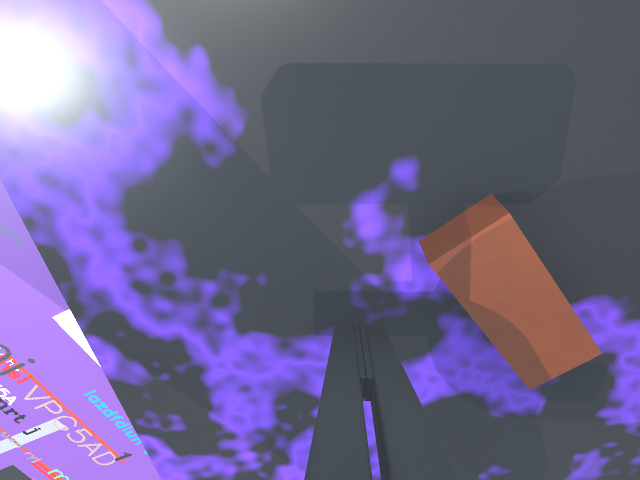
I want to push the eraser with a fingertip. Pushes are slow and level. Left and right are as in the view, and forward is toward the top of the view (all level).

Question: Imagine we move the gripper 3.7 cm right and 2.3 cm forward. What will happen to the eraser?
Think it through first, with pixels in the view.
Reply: The push goes from [358, 335] to [494, 269].
In the view, it goes mostly right.
The center of mass is at [511, 298]. Projected to the push's height, it's at [514, 302].
The push's line passes above the center of mass.
Pushing right, above the center of mass, turns it clockwise.
Answer: It slides, and turns clockwise by about 30° (seen from above).

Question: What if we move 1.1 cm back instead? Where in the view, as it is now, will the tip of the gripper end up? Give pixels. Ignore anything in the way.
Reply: [356, 362]

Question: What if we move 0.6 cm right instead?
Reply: [377, 335]
